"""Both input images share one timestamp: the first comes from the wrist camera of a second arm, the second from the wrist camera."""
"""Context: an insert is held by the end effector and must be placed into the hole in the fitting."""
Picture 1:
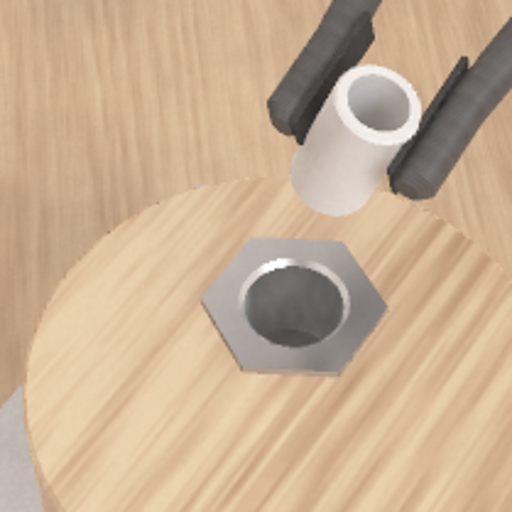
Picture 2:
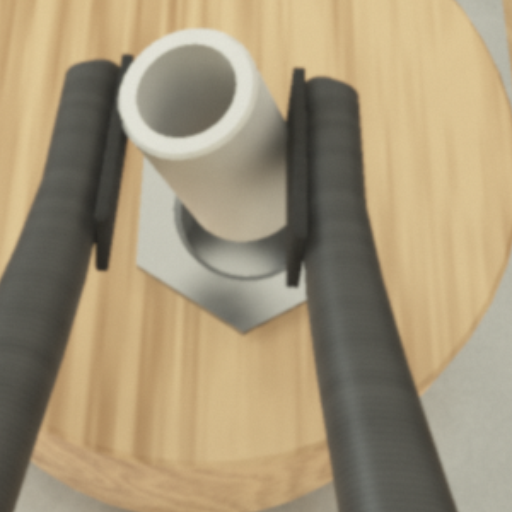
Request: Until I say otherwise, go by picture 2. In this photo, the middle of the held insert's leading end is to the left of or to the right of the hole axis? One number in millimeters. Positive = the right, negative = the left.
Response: -0.5
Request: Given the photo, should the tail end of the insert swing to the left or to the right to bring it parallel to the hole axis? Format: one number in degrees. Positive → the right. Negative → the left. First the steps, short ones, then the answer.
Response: Tip at (246, 181)
20 mm back along its center line: (198, 109)
If it were straight, that would be at (258, 107)
The difference has a component of 58.8 px to the left
At about 9.31 px/mm, that's 58.8 / 9.31 = 6.3 mm
Its tail end leans asin(6.3 / 20) = 18° that way, so its tip points to the right
=> 18
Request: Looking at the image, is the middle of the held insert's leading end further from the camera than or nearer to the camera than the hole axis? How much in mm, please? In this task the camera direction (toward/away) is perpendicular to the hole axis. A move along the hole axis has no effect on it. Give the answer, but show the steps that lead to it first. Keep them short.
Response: Picture 2: tip at (246, 181), hole at (245, 210)
Picture 1: tip at (330, 178), hole at (293, 302)
Let g be the gap along the axis, d the offset away from picture 2's camera, and s the offset to the right in picture 2
s ≈ -0.5 mm
In picture 2 it looks 3.5 mm out along the axis: 0.37 g + 0.93 d = 3.5
In picture 1 it looks 22.5 mm out along the axis: 0.6 g - 0.64 d + 0.49 s = 22.5
Solving: g = 29.4 mm, d = -7.9 mm
=> 7.9 mm nearer
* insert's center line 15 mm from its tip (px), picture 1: (358, 134)
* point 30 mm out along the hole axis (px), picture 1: (299, 201)
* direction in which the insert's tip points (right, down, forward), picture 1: [-0.23, 0.40, 0.89]
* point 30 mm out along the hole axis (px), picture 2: (260, 122)
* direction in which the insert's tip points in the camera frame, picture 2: [0.32, 0.50, 0.81]
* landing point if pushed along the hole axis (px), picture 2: (233, 261)
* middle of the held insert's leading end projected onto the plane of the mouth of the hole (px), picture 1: (322, 278)
